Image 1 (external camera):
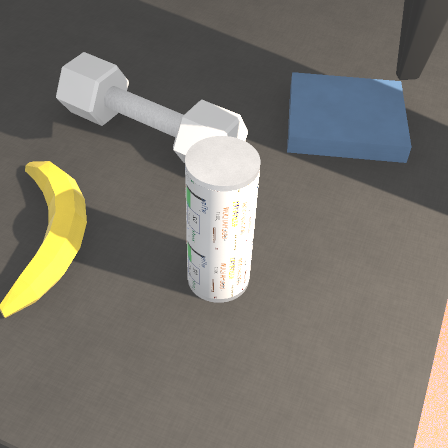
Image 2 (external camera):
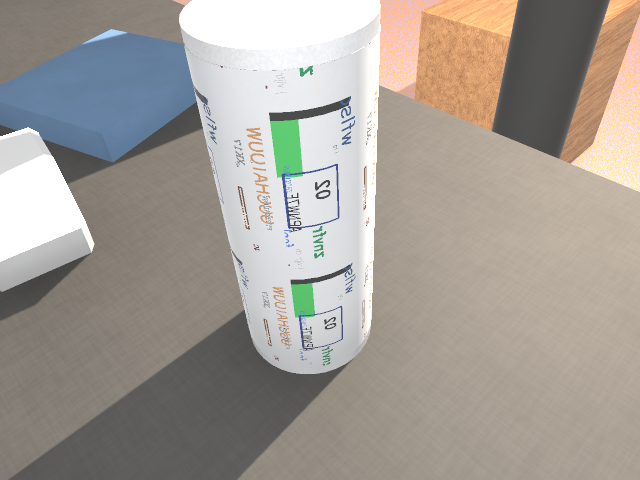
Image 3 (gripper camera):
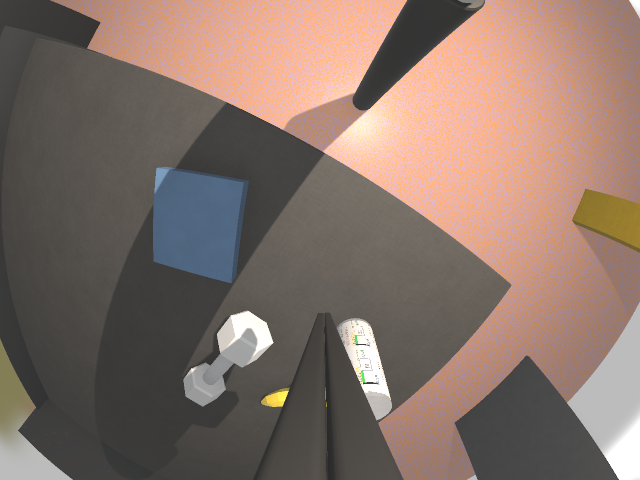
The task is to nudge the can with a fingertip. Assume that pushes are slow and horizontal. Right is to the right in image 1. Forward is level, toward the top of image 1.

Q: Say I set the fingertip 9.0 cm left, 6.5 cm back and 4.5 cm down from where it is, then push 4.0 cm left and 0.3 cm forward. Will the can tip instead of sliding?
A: Yes.
